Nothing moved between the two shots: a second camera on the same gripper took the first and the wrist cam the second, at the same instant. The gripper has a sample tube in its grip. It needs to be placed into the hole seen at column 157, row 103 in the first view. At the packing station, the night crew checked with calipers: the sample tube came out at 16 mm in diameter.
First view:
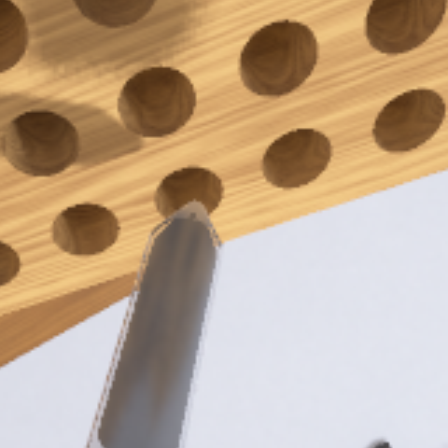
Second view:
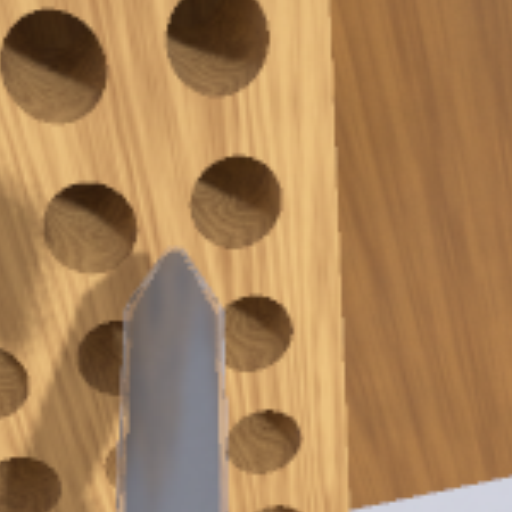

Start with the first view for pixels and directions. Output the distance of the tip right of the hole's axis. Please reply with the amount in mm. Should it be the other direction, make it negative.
2

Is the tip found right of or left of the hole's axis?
right

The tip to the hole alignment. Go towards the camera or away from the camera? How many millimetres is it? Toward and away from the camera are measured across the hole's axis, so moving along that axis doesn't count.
towards, 14 mm

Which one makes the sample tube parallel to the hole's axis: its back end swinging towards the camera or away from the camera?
away

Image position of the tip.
(195, 208)

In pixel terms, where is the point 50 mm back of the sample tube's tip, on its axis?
(153, 375)

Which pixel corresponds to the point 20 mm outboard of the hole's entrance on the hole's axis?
(171, 159)

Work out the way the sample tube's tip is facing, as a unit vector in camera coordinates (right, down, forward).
[0.17, -0.75, 0.64]

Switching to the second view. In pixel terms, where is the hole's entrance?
(90, 229)

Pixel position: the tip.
(174, 255)

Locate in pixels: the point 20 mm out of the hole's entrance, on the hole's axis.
(95, 276)

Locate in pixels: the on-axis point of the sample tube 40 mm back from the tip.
(173, 443)

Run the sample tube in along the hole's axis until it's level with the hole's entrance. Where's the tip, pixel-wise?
(162, 209)

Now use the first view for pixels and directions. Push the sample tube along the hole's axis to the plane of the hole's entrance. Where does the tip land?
(179, 150)
